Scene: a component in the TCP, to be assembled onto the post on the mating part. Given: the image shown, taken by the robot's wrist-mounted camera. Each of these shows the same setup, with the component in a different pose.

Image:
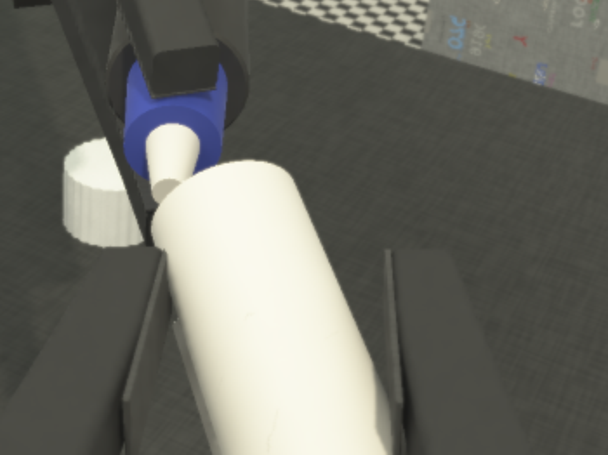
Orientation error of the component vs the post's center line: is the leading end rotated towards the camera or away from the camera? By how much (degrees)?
towards, 15°
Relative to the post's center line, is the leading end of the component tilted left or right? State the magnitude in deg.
left, 18°
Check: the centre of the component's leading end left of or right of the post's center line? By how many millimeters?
right, 7.3 mm
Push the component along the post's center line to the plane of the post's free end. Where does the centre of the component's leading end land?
[224, 193]
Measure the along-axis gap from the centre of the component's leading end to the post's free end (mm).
3.8 mm

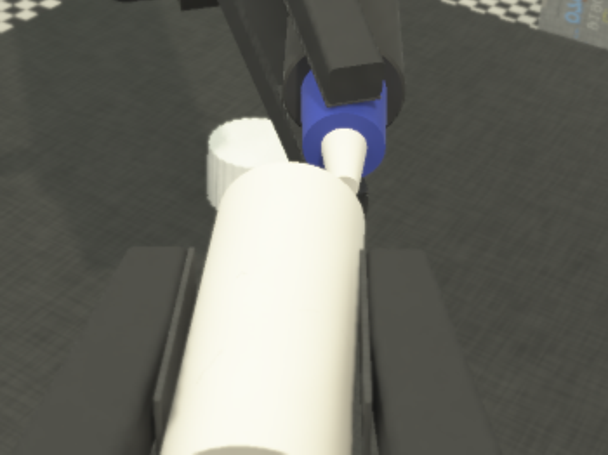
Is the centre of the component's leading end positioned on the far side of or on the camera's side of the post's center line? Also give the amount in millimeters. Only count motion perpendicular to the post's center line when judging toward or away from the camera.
camera's side, 13.4 mm
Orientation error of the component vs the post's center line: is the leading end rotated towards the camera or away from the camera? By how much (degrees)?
away, 1°
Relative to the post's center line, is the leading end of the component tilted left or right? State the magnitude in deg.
right, 3°
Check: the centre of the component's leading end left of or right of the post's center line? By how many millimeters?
left, 7.5 mm
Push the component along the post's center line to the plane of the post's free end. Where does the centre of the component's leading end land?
[297, 116]
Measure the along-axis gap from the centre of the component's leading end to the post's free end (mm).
25.2 mm

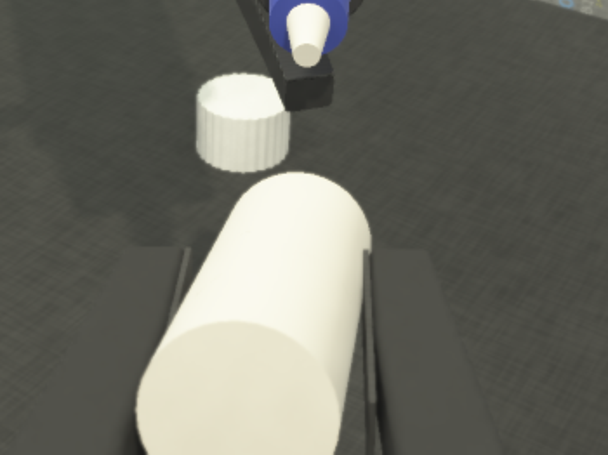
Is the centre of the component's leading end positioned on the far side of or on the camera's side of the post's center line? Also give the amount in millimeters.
far side, 2.4 mm
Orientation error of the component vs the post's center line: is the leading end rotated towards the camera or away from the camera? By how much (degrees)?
away, 19°
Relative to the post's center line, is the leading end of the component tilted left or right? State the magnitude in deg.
right, 6°
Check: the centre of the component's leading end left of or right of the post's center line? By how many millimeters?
right, 0.2 mm
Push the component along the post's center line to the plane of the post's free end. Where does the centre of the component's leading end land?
[307, 67]
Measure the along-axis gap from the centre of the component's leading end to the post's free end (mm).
45.1 mm

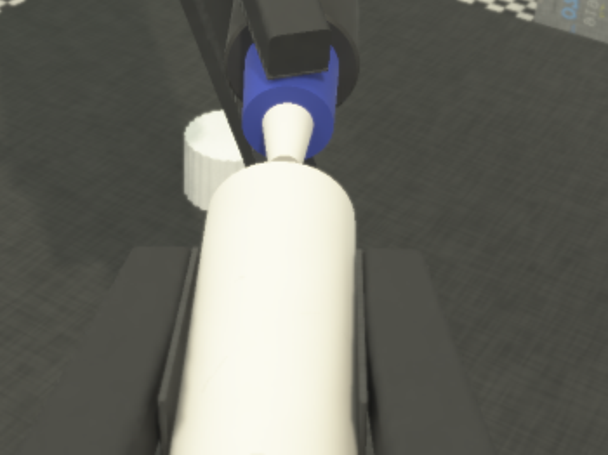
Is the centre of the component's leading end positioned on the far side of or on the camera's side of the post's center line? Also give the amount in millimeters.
0.0 mm
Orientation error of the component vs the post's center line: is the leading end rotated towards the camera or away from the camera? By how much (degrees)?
0°
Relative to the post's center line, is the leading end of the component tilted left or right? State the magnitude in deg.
0°
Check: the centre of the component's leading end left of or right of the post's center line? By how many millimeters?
0.0 mm
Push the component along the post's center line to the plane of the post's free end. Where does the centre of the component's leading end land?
[284, 168]
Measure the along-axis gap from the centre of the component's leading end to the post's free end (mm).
11.6 mm

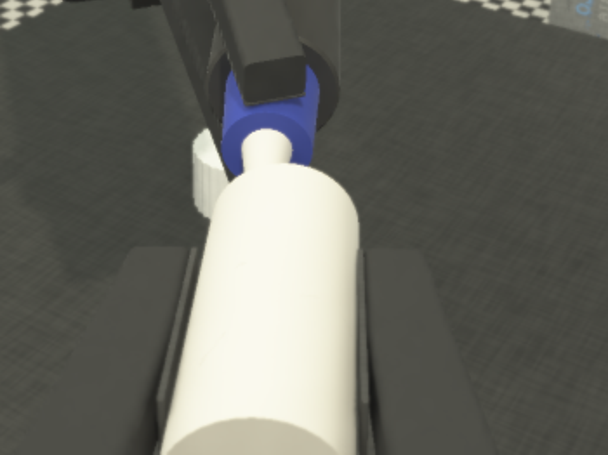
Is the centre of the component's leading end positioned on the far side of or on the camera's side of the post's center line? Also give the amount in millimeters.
camera's side, 3.3 mm
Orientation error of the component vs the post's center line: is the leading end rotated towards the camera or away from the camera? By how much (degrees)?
away, 6°
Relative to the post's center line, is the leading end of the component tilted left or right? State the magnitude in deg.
right, 2°
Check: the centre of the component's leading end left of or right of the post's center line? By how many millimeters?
right, 3.5 mm
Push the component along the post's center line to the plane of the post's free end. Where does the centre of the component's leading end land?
[288, 177]
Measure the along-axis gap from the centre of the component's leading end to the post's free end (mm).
10.7 mm

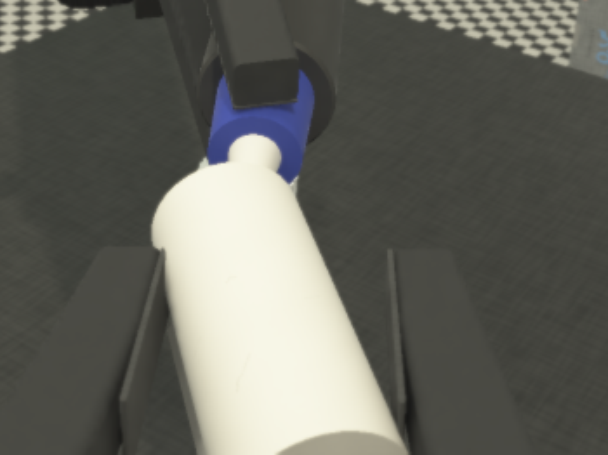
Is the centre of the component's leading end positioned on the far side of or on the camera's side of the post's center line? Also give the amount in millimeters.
far side, 0.6 mm
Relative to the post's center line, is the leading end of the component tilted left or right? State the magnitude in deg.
left, 19°
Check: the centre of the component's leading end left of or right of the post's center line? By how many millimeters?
left, 2.3 mm
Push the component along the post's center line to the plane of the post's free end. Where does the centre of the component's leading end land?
[229, 202]
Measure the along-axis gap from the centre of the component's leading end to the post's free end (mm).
4.6 mm

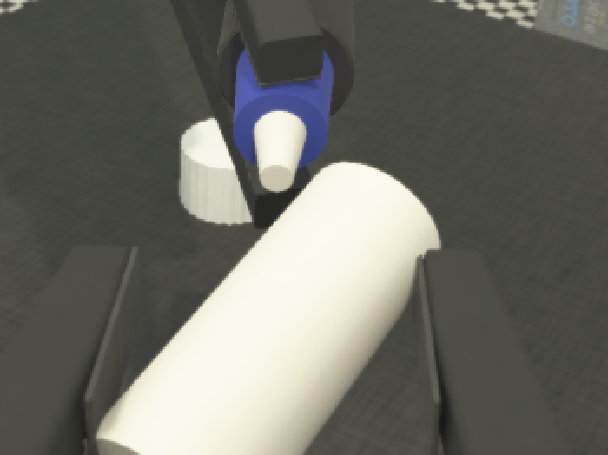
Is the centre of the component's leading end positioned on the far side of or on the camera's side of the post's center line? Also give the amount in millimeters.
far side, 0.4 mm
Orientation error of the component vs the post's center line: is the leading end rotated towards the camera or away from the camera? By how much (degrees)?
towards, 9°
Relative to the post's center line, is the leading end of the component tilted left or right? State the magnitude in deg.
right, 31°
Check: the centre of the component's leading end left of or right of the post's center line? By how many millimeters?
right, 13.5 mm
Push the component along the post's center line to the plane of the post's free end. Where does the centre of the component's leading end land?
[373, 182]
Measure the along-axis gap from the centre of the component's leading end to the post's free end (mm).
8.6 mm

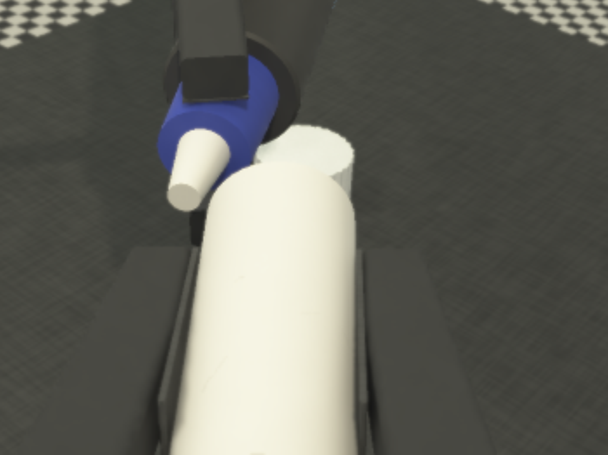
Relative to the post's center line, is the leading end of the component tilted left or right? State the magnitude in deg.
left, 8°
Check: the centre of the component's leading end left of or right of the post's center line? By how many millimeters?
right, 13.4 mm
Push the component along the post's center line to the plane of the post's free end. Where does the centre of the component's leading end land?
[283, 212]
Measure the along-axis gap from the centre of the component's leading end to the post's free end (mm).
1.6 mm
